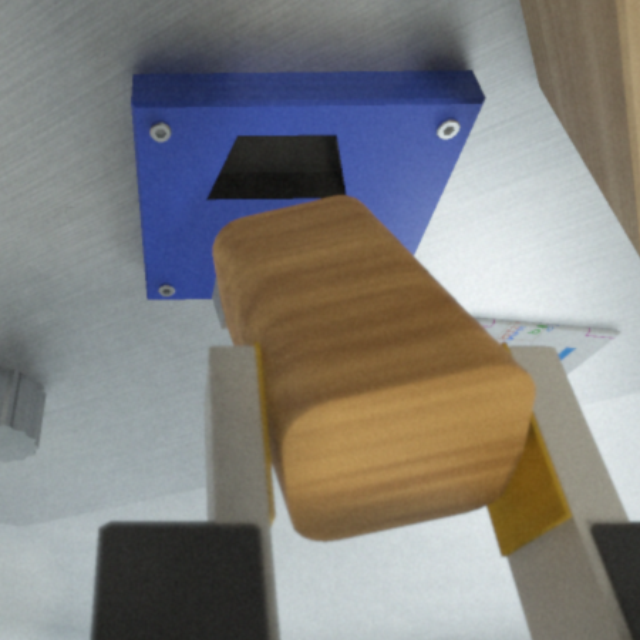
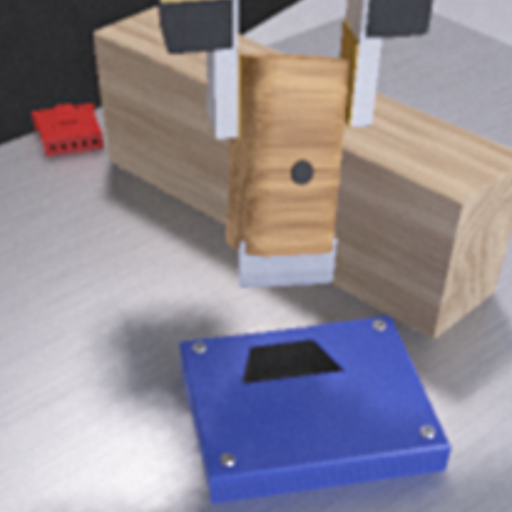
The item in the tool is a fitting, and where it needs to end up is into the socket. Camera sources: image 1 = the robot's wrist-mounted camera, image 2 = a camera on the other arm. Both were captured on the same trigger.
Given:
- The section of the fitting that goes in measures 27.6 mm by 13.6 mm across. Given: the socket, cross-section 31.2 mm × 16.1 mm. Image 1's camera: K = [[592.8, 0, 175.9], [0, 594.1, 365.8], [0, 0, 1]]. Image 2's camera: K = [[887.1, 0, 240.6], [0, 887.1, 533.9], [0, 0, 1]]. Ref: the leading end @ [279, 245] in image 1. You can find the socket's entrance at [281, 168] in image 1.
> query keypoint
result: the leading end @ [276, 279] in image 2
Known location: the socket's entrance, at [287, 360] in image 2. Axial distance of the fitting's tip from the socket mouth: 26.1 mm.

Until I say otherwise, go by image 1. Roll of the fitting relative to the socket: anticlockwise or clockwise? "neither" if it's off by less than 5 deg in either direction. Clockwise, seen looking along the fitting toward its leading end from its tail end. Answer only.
anticlockwise
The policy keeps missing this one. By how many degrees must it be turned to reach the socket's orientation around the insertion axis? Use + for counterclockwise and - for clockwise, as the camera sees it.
-9°
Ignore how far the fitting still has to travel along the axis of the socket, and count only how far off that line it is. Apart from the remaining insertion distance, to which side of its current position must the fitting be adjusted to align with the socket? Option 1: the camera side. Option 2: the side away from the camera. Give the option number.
2
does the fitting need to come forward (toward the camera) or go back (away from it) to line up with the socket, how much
back, 4.6 mm
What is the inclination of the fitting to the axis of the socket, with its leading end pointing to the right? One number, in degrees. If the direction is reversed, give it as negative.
-11
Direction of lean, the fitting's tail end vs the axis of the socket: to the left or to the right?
right
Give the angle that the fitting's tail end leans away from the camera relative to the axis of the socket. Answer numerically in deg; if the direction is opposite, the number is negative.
-18
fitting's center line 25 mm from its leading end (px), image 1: [322, 318]
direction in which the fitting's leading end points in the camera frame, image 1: [-0.11, -0.59, 0.80]
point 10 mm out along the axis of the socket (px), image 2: [289, 333]
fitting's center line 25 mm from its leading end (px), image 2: [282, 183]
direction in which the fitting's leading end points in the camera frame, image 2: [-0.05, 0.86, 0.51]
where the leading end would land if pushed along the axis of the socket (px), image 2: [273, 352]
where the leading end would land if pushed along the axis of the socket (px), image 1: [267, 153]
